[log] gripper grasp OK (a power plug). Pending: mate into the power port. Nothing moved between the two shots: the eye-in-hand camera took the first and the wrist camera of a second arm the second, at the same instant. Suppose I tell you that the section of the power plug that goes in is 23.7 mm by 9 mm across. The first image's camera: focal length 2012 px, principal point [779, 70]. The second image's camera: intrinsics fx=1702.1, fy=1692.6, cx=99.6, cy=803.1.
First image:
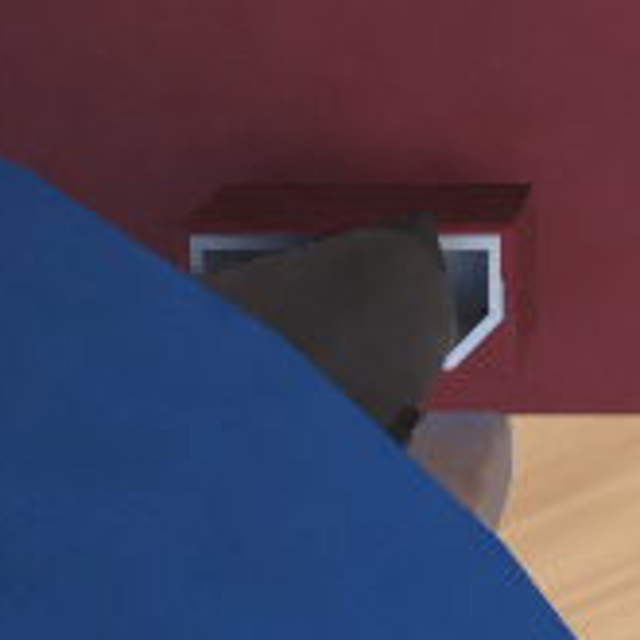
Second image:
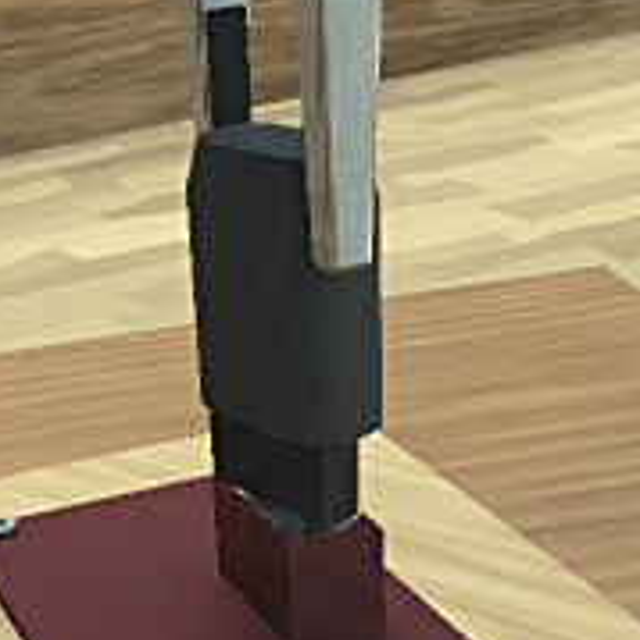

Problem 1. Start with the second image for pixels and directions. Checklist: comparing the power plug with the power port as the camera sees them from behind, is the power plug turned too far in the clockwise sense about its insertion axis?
No

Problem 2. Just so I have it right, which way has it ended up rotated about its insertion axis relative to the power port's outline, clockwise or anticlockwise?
Anticlockwise

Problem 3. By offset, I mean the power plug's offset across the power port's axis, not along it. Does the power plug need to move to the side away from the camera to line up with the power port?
Yes

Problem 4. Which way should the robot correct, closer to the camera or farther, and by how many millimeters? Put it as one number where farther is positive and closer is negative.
+2.8 mm

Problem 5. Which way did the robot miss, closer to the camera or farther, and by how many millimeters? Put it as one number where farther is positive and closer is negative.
-2.8 mm
